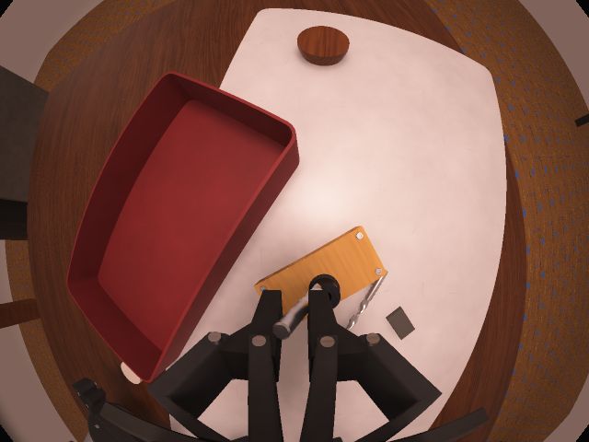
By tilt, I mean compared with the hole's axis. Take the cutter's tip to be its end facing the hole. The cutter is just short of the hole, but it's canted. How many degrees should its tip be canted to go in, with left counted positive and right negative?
+13°
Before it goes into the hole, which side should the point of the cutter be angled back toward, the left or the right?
It should be angled back toward the left.
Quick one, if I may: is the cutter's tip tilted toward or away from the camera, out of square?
Away
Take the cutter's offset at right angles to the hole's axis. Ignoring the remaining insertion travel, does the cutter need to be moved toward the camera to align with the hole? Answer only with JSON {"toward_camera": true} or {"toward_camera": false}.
{"toward_camera": false}
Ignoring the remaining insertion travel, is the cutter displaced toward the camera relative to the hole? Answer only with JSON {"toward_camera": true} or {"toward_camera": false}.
{"toward_camera": true}
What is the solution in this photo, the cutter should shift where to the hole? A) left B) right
B
